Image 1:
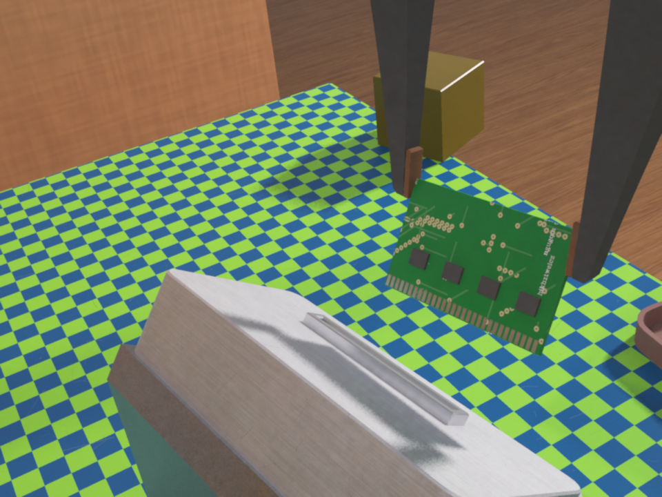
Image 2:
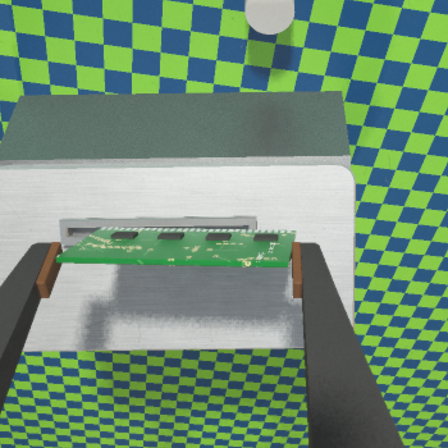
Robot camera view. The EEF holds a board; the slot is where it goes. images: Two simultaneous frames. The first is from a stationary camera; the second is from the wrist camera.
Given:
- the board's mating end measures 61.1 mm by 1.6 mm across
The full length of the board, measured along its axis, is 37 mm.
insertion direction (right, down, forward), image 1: [-0.39, 0.91, 0.14]
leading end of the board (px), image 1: [456, 317]
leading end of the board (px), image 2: [198, 231]
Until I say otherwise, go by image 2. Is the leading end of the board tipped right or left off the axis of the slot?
right
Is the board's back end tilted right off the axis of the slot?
no
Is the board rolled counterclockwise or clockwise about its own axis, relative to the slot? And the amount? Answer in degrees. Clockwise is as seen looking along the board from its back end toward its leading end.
clockwise, 1 deg
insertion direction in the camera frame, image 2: [0.00, -0.18, 0.98]
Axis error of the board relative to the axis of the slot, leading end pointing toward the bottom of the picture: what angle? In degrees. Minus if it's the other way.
-5
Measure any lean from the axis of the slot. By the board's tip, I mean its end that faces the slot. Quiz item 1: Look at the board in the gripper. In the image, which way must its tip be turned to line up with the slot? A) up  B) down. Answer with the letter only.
B
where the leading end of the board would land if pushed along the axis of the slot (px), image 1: [425, 384]
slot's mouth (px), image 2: [157, 231]
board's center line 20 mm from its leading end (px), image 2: [184, 246]
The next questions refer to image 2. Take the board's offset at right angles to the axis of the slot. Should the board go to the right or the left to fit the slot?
It should go to the left.
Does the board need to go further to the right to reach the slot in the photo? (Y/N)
N
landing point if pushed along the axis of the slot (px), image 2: [205, 221]
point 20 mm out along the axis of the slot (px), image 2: [147, 240]
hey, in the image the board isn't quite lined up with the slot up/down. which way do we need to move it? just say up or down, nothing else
down
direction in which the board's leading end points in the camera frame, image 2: [0.09, -0.26, 0.96]
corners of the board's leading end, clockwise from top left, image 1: [386, 285], [389, 286], [538, 354], [535, 354]
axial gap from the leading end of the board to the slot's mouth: 23.3 mm
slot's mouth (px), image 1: [382, 359]
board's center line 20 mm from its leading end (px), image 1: [476, 255]
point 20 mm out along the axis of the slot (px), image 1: [407, 303]
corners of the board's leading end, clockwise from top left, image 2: [105, 227], [292, 230], [292, 235], [105, 232]
